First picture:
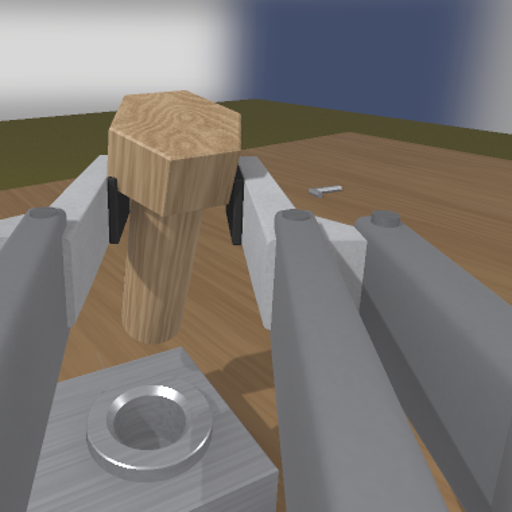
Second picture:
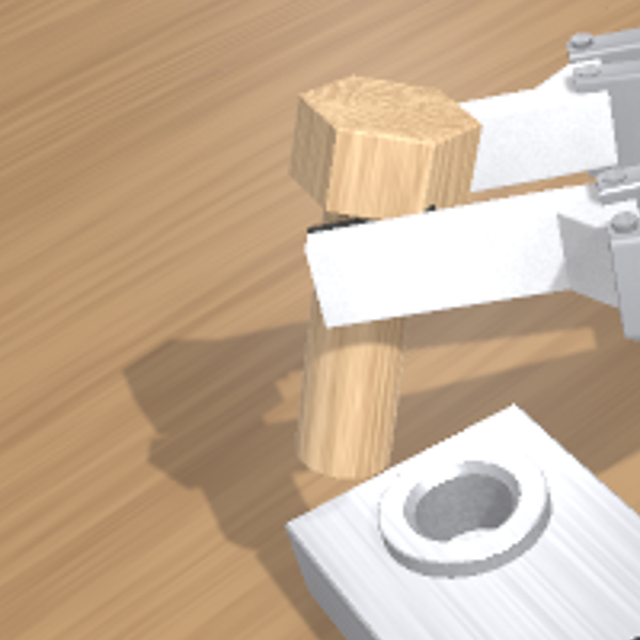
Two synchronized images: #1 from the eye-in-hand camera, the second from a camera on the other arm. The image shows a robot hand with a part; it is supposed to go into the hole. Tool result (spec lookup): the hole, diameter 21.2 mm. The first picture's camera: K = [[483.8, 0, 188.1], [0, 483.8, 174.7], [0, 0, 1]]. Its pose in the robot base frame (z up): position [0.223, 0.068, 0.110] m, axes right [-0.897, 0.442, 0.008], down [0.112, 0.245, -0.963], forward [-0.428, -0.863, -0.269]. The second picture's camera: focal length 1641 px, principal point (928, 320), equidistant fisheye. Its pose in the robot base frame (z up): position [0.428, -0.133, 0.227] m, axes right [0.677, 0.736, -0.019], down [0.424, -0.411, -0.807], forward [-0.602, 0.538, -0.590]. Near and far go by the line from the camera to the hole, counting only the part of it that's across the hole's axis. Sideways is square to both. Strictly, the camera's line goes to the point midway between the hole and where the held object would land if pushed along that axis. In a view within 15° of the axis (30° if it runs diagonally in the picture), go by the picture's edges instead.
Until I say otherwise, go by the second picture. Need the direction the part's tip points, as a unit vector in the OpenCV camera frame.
[-0.27, 0.88, 0.38]
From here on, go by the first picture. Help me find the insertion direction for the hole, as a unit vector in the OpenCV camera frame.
[-0.01, 0.96, 0.27]
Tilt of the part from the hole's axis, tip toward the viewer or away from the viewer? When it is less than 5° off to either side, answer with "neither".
Away
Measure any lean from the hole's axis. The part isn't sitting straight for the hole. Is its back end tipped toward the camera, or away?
Toward
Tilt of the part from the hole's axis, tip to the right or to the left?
Left
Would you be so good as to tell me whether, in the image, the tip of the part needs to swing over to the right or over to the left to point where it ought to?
It needs to swing 5° over to the right.
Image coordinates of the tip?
(151, 318)
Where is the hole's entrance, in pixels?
(149, 415)
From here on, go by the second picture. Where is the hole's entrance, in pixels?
(461, 500)
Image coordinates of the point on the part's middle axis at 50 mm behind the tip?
(372, 224)
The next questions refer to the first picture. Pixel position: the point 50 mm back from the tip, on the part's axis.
(168, 197)
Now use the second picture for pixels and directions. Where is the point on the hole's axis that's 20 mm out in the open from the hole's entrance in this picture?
(442, 426)
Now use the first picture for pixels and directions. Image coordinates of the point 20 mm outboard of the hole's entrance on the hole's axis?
(148, 356)
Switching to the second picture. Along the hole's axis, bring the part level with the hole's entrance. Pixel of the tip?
(364, 521)
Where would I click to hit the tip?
(342, 452)
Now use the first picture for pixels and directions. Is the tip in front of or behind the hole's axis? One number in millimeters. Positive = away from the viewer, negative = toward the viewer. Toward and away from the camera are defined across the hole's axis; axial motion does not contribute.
21.0
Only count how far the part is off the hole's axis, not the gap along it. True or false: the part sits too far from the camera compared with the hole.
True
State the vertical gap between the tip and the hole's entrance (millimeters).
18.8 mm
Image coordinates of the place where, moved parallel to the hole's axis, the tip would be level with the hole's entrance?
(152, 367)
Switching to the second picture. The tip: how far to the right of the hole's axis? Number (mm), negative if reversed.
-20.9
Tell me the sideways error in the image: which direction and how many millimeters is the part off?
Left, 20.9 mm
